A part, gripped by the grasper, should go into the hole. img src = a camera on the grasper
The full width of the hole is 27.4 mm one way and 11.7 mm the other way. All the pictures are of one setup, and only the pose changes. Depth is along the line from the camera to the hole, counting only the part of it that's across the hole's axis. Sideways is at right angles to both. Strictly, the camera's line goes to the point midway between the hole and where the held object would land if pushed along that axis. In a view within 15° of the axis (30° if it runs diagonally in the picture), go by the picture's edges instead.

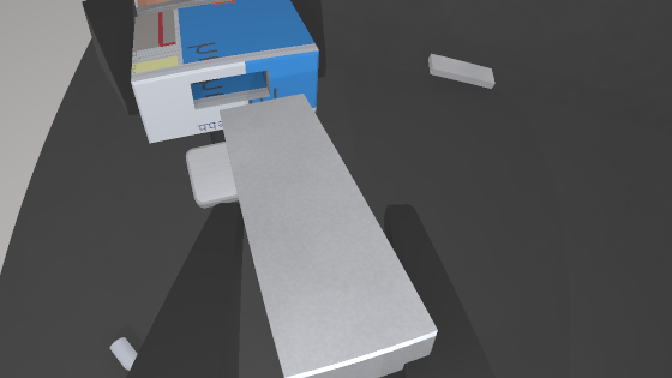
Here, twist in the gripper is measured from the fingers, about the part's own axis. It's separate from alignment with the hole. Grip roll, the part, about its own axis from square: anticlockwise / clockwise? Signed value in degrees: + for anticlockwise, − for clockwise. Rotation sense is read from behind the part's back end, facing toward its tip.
4
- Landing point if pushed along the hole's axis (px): (251, 76)

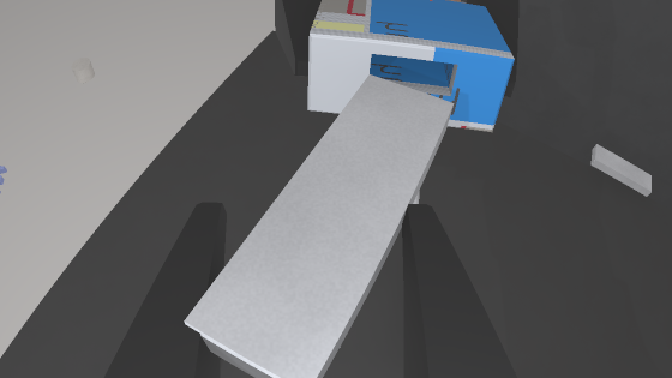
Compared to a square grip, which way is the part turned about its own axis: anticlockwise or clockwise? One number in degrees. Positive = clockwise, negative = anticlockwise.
1
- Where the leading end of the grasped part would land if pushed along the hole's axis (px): (407, 80)

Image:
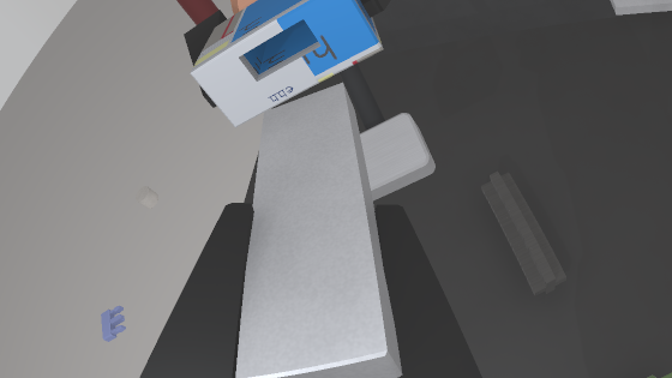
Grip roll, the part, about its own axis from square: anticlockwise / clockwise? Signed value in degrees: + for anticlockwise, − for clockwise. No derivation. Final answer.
23
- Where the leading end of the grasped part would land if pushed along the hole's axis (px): (310, 72)

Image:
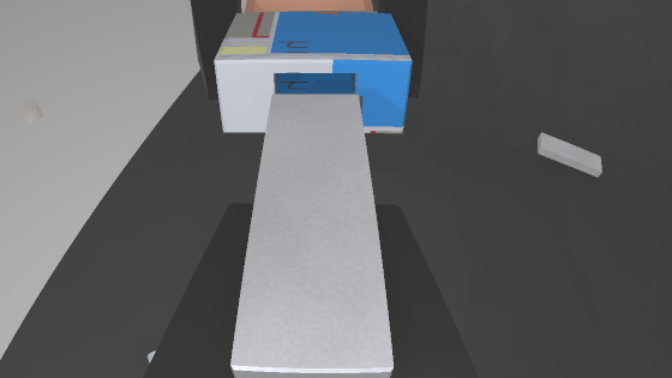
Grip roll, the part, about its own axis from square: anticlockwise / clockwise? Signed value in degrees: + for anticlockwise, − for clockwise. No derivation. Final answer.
0
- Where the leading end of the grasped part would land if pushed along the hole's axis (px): (315, 88)

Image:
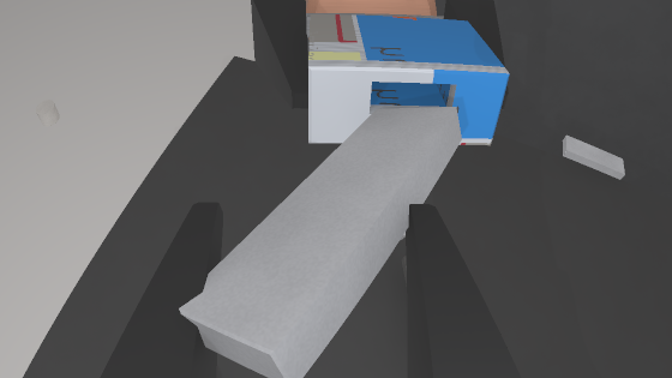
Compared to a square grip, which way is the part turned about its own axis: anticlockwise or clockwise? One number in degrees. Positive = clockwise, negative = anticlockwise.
-21
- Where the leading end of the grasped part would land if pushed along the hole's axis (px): (412, 104)

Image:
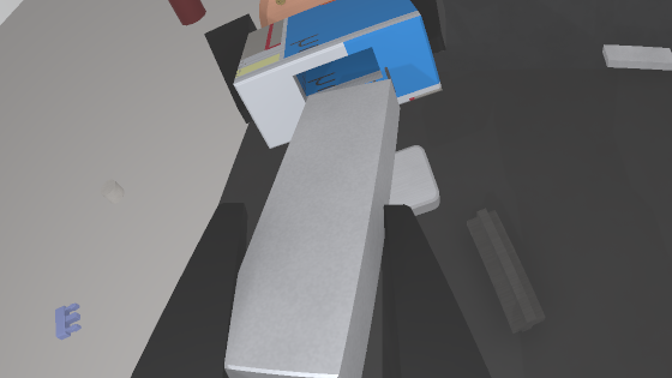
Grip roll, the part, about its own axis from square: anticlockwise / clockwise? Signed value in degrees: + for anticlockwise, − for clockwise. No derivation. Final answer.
22
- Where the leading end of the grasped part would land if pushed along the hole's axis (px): (350, 81)

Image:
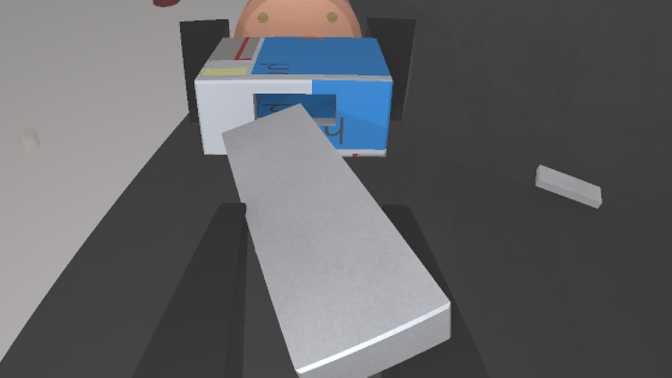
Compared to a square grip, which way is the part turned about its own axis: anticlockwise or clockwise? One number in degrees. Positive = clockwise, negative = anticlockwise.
-15
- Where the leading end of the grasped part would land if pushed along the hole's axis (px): (268, 116)

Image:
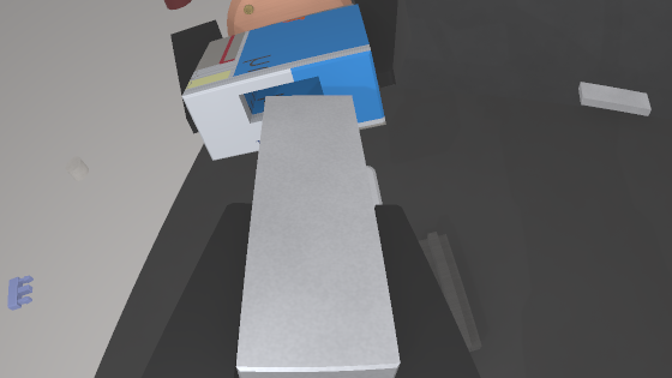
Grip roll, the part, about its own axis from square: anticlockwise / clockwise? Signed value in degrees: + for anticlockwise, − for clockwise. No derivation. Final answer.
0
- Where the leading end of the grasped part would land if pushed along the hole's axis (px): (309, 94)
